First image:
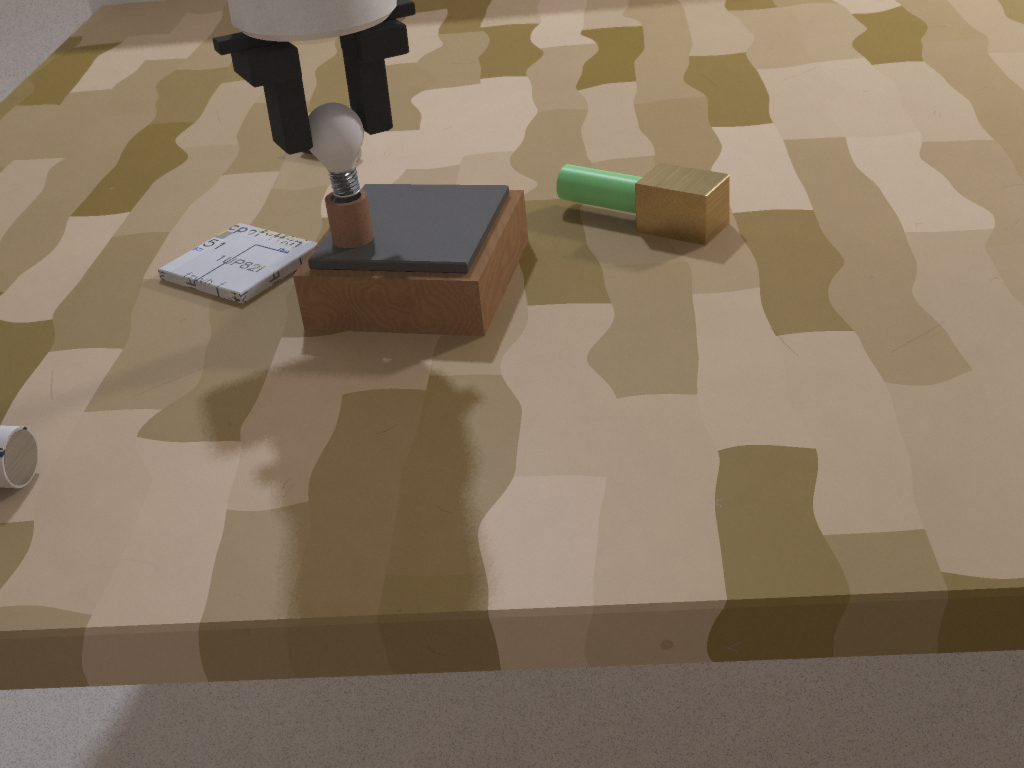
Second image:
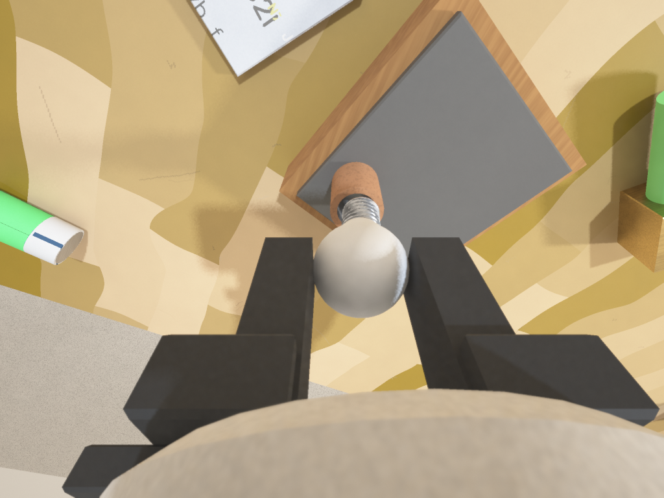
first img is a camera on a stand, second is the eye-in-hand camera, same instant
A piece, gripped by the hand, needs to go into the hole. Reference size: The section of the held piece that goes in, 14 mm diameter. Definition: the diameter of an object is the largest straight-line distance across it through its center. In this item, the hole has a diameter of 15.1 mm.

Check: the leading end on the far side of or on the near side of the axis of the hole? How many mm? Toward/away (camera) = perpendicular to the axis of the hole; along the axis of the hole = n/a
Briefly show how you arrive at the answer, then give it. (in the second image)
The second image: leading end at x=360, y=212, hole at x=356, y=211
The first image: leading end at x=347, y=191, hole at x=345, y=196
Let g be the gap along the axis, d the offset away from the second image's camera, and s the offset to the right in the second image
s ≈ 1.5 mm
In the second image it looks 0.4 mm out along the axis: 0.52 g + 0.85 d - 0.01 s = 0.4
In the first image it looks 2.2 mm out along the axis: 0.92 g - 0.36 d + 0.17 s = 2.2
Solving: g = 1.9 mm, d = -0.6 mm
Answer: near side, 0.6 mm
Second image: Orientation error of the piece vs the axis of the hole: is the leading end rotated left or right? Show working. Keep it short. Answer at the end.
Leading end at x=360, y=212
30 mm back along its center line: x=360, y=267
If it were straight, that would be at x=365, y=265
The difference has a component of 5.6 px left
At about 3.4 px/mm, that's 5.6 / 3.4 = 1.6 mm
Its back end leans asin(1.6 / 30) = 3° that way, so its leading end points right
Answer: right
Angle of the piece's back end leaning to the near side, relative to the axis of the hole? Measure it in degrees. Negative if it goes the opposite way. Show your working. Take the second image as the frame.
If it were straight, the piece would be seen about 32° from end-on
It's seen about 33° from end-on
Its back end leans 33 - 32 = 1° to the far side, so its leading end points to the near side
Answer: -1
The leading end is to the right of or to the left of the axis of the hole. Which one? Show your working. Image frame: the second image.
Leading end at x=360, y=212, hole at x=356, y=211
Gap along the axis ≈ 1.9 mm
Pushed straight in, it lands at x=360, y=209
Its miss has a component of 3.9 px right
Scale that way ≈ 2.65 px/mm
Offset = 3.9 / 2.65 = 1.5 mm
Answer: right
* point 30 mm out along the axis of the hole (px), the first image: x=335, y=138
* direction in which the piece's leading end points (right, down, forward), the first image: [0.12, 0.80, 0.58]
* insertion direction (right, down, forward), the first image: [0.09, 0.83, 0.54]
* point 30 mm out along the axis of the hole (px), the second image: x=360, y=263
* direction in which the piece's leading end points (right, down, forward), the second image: [0.08, -0.64, 0.76]
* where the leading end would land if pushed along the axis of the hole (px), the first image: x=347, y=195
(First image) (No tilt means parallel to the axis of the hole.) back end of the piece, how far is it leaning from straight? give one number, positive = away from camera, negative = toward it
-2°
